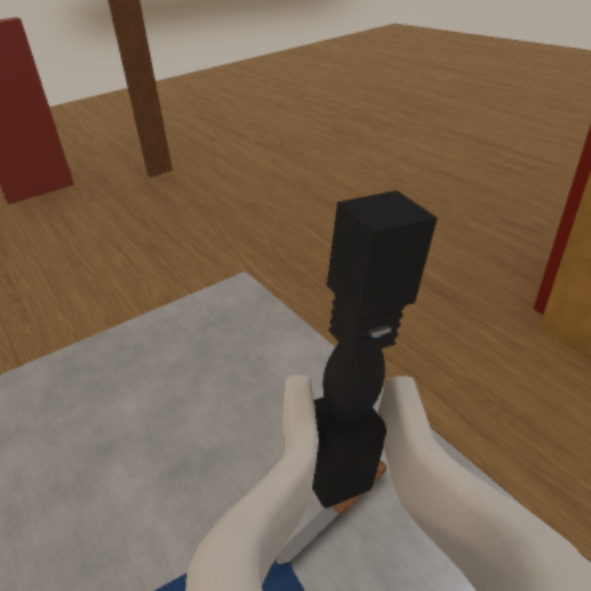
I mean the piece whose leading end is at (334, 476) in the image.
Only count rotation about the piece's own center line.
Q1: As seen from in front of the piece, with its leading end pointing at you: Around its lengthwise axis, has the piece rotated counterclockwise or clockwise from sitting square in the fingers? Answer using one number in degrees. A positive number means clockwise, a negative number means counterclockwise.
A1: 24

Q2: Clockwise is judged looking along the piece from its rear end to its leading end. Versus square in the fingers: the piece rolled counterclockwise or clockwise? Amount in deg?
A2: counterclockwise, 24°
